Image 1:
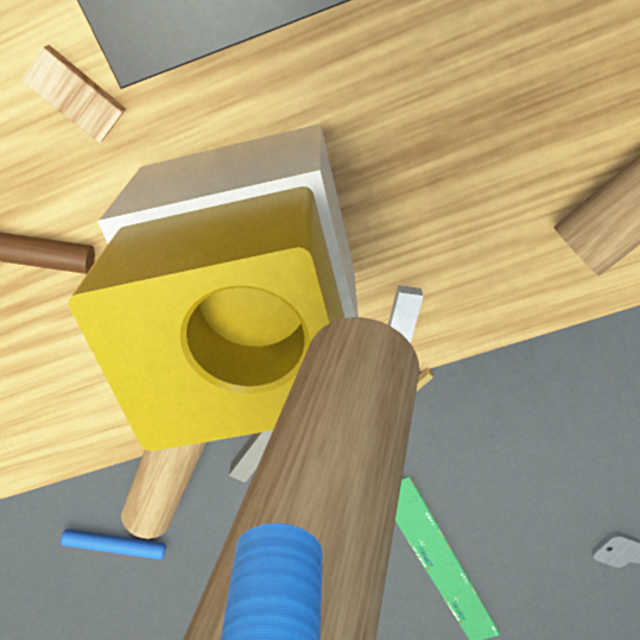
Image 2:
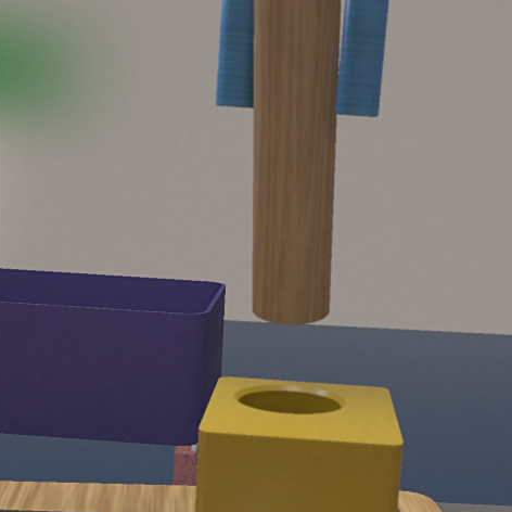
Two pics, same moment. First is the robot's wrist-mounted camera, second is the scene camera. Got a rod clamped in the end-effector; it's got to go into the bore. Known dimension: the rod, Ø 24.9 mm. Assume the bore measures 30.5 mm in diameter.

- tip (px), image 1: (362, 365)
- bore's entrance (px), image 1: (245, 342)
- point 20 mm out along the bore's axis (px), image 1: (235, 391)
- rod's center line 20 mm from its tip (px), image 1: (344, 426)
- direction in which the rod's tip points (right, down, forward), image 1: [0.23, -0.53, 0.82]
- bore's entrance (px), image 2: (290, 398)
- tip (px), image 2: (290, 309)
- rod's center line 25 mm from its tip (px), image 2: (292, 235)
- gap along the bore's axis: 21.6 mm
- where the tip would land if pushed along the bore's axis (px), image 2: (286, 375)
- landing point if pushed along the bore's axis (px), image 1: (357, 314)
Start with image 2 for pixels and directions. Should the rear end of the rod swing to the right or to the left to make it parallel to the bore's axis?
right
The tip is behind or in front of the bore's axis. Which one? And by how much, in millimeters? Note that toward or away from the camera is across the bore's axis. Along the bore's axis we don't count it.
29.9 mm behind
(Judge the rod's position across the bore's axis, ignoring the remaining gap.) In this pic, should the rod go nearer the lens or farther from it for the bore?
Nearer
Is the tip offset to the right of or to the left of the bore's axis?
left
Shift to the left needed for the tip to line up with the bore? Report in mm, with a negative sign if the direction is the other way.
-1.5
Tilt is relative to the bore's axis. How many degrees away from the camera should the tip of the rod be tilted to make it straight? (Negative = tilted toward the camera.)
-13°
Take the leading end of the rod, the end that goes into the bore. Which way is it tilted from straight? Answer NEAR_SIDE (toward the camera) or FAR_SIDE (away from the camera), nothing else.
FAR_SIDE
